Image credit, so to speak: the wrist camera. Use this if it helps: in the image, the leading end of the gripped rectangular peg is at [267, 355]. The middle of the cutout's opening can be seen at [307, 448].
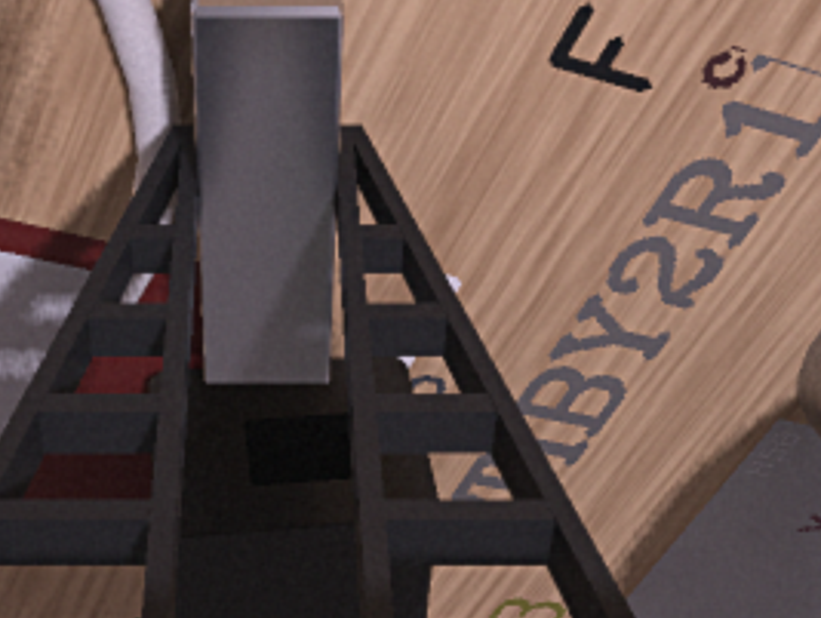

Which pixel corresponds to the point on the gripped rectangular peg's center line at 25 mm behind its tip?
[267, 230]

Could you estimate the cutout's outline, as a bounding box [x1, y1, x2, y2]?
[244, 411, 373, 486]

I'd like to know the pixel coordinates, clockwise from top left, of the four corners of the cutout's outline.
[244, 420], [360, 411], [373, 476], [250, 486]

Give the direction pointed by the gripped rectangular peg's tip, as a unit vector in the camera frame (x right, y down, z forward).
[0.00, 0.81, 0.58]

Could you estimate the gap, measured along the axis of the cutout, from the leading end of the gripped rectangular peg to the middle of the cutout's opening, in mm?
20

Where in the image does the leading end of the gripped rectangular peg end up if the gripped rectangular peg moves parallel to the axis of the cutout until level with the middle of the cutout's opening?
[267, 444]

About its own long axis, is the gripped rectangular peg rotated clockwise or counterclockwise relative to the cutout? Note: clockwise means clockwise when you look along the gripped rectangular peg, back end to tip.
Clockwise

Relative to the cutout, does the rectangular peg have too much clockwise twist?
Yes.

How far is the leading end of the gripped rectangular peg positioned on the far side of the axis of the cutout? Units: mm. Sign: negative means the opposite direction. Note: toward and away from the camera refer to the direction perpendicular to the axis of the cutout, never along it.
1
